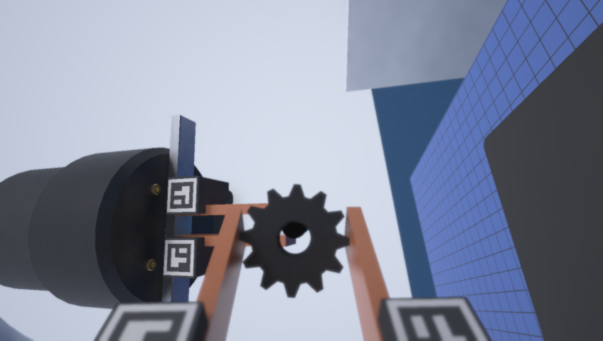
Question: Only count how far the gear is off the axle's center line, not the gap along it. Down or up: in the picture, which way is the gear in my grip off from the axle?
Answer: down
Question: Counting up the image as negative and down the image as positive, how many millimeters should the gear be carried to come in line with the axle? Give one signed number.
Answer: -4 mm
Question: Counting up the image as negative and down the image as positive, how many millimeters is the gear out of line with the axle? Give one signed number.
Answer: +4 mm
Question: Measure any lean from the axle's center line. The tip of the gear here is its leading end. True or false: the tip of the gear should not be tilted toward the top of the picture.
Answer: False
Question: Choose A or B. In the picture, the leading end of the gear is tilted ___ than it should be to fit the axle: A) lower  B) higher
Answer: A
